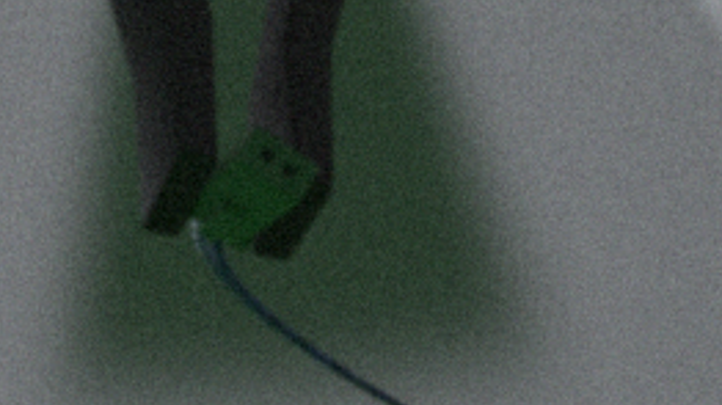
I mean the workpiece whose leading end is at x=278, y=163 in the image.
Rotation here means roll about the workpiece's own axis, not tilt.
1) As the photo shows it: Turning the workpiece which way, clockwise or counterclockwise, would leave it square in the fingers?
counterclockwise
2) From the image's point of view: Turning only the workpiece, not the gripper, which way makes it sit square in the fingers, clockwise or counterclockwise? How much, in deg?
counterclockwise, 22.8°
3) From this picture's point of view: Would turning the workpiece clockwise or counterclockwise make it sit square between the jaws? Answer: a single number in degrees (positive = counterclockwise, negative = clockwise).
22.8
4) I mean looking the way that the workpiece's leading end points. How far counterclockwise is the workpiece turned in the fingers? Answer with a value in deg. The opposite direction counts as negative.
22.8
